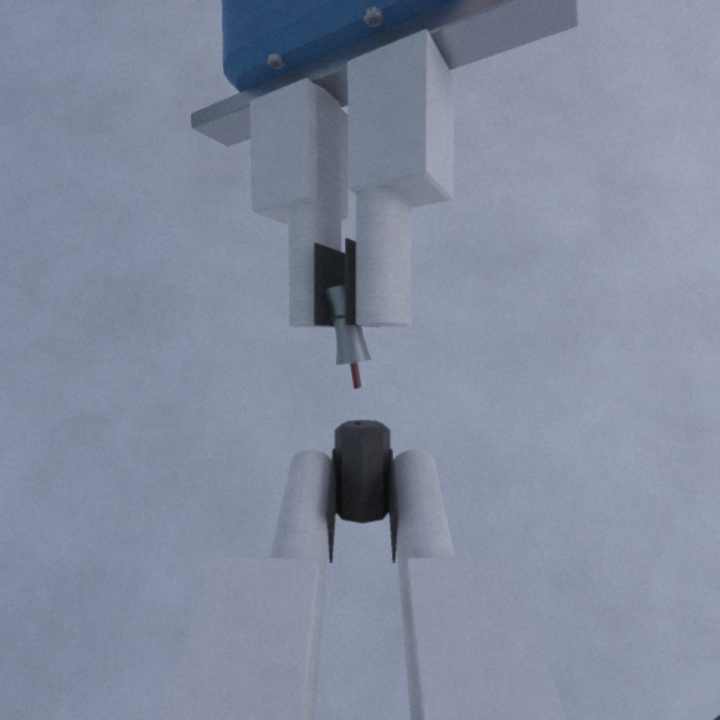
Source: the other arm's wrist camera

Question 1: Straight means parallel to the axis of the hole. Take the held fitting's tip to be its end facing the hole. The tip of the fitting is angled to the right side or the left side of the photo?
It is angled to the right side.

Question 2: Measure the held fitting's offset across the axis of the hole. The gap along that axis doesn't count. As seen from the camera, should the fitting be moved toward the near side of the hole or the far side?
near

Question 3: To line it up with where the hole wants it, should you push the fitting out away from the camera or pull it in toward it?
Pull in

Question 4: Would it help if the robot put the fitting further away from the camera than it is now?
No
